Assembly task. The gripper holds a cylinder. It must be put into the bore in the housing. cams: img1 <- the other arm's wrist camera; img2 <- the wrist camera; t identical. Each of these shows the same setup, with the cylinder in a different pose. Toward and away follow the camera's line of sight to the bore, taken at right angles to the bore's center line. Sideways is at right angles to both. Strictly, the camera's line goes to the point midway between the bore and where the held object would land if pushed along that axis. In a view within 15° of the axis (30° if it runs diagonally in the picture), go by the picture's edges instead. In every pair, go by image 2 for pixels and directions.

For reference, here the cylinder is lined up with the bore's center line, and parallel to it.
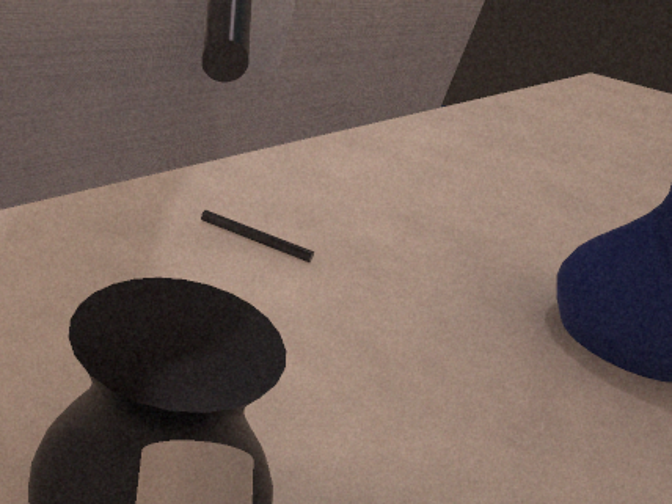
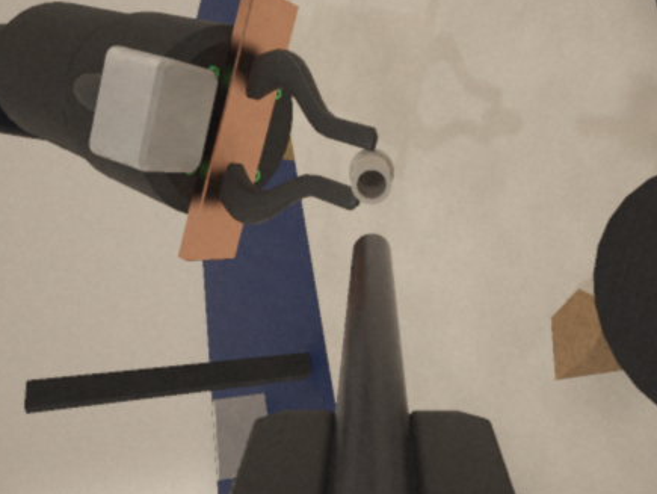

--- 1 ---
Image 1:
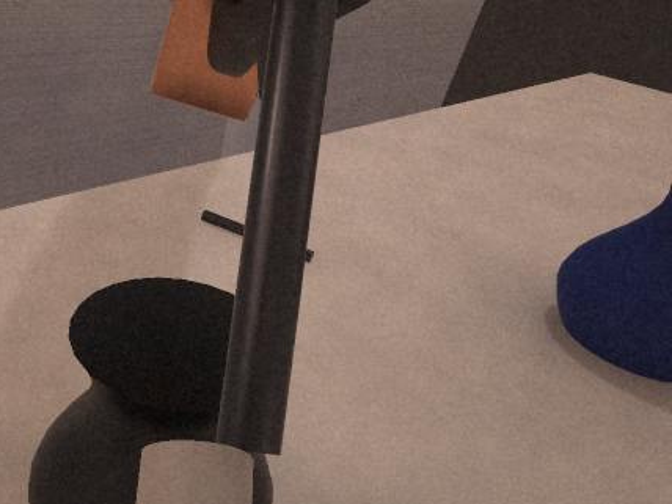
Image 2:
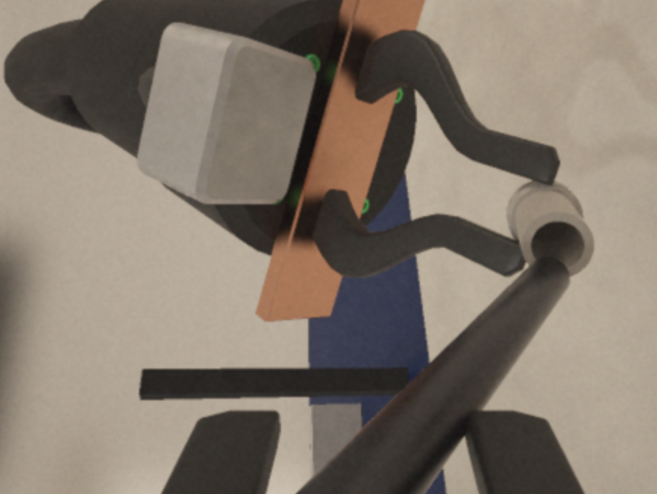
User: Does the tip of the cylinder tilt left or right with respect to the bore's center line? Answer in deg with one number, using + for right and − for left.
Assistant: 16.9
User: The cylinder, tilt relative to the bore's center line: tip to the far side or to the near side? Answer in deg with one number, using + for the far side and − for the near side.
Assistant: 9.7
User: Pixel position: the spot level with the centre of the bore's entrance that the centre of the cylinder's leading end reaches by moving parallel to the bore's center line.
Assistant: [547, 274]

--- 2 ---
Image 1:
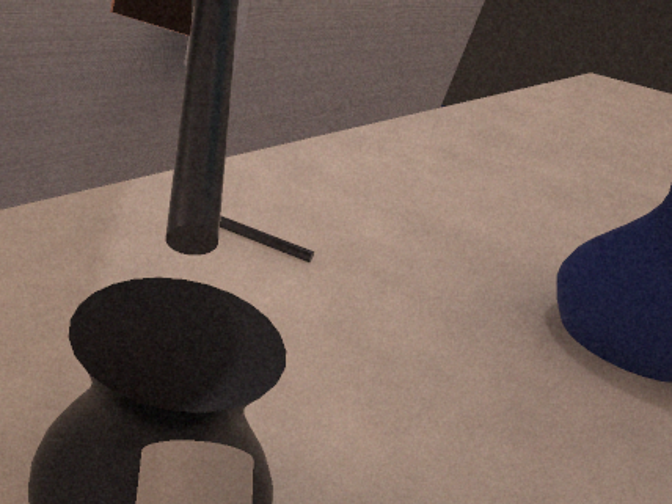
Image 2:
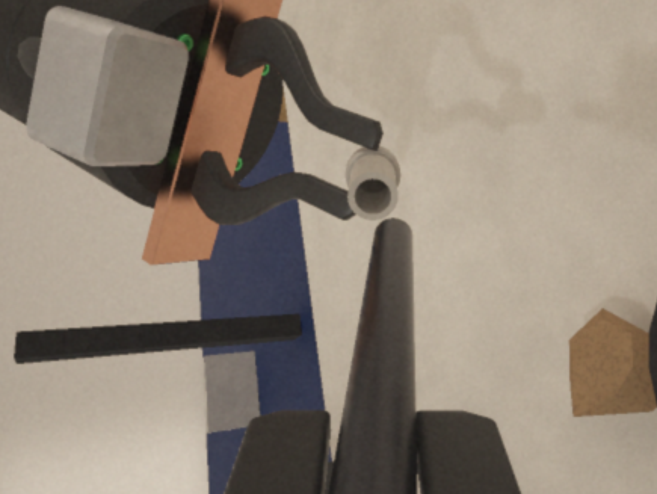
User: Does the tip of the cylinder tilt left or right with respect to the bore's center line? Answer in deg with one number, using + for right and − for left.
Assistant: 3.6
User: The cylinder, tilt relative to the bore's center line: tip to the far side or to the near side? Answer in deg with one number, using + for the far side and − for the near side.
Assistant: 0.5
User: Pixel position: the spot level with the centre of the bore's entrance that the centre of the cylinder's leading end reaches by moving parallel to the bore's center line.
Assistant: [388, 189]

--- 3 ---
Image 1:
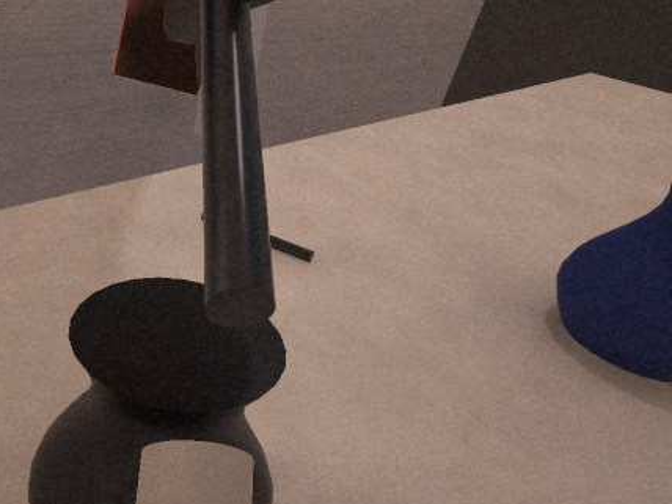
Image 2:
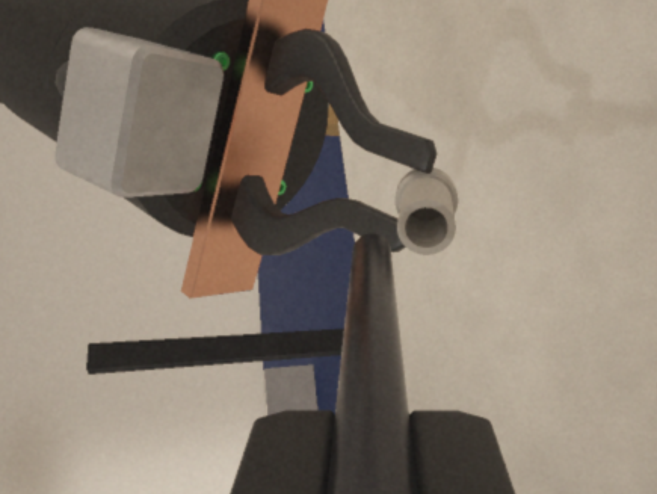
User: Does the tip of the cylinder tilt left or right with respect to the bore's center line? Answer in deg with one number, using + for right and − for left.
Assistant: -5.2
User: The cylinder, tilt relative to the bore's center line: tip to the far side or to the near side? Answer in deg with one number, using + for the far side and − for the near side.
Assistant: 3.4
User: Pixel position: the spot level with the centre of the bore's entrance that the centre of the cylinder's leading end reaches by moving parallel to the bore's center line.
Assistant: [377, 228]
